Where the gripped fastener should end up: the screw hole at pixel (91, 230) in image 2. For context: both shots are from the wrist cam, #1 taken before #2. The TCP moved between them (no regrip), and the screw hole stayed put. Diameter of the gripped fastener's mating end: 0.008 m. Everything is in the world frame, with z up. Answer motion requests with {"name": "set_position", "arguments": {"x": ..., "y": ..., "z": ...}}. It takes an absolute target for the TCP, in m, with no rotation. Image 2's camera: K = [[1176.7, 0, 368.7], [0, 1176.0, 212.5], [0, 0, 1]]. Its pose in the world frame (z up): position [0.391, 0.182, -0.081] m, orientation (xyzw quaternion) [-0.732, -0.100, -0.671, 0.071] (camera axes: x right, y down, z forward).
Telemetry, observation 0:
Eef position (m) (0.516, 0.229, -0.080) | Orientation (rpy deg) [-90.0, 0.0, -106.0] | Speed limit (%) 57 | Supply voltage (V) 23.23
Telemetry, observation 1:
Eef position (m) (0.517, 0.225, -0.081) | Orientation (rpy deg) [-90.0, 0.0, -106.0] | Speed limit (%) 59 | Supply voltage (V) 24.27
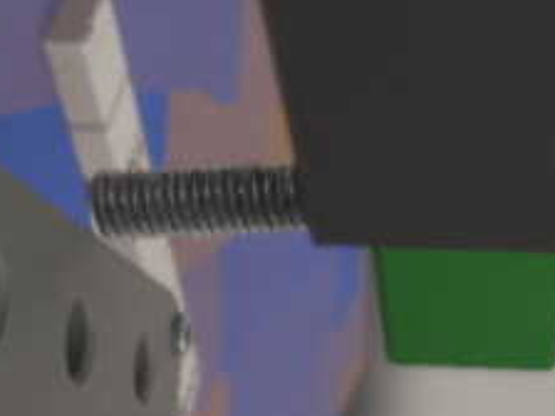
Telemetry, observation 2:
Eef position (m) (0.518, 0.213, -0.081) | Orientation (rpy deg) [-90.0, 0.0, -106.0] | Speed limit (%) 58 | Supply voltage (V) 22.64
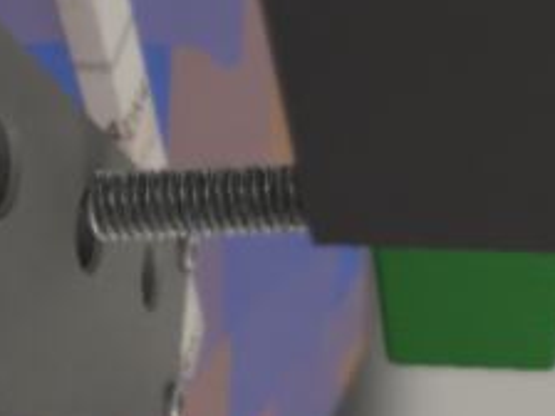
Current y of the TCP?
0.213

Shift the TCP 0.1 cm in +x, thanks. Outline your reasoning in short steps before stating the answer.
Now at (0.518, 0.213, -0.081)
Move by (0.001, 0.000, 0.000)
x: 0.518 + 0.001 = 0.519
y: 0.213 + 0.000 = 0.213
z: -0.081 + 0.000 = -0.081
So: {"name": "set_position", "arguments": {"x": 0.519, "y": 0.213, "z": -0.081}}
